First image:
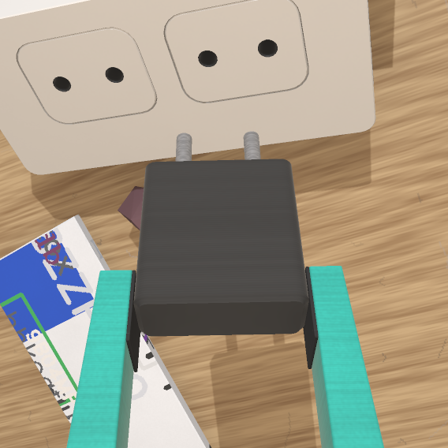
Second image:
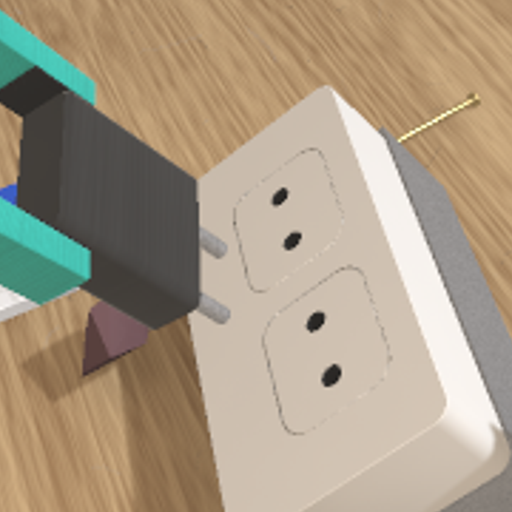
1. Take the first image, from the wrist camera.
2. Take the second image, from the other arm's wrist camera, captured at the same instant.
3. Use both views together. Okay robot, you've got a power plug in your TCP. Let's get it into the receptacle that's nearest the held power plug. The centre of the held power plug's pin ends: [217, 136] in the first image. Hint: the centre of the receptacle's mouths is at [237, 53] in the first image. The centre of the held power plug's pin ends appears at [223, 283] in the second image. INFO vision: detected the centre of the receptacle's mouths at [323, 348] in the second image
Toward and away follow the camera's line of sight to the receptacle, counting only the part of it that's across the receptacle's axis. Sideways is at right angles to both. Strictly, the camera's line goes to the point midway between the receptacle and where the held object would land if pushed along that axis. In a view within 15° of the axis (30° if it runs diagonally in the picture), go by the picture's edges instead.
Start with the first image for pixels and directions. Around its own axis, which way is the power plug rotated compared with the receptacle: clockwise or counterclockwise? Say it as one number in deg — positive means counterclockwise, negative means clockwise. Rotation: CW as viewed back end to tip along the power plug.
-13
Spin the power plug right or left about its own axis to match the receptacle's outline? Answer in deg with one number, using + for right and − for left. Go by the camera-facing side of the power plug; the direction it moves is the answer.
-13
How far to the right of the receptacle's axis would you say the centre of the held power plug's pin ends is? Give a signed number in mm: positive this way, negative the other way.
-3
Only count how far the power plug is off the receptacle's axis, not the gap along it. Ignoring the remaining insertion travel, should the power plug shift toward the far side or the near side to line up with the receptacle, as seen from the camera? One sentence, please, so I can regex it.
It should shift toward the near side.
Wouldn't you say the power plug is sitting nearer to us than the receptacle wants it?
No
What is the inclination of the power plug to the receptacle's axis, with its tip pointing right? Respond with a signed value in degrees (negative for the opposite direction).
-6
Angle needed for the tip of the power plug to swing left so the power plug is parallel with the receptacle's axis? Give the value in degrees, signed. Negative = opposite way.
-6
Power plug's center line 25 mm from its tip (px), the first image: [218, 201]
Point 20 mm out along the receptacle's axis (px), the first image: [233, 93]
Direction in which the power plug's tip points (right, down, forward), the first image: [-0.01, -0.77, 0.64]
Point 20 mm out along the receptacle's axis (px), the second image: [274, 309]
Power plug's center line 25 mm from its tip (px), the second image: [153, 238]
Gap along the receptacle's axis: 32 mm
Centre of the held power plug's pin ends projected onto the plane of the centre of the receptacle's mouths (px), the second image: [303, 345]
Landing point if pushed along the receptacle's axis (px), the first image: [226, 70]
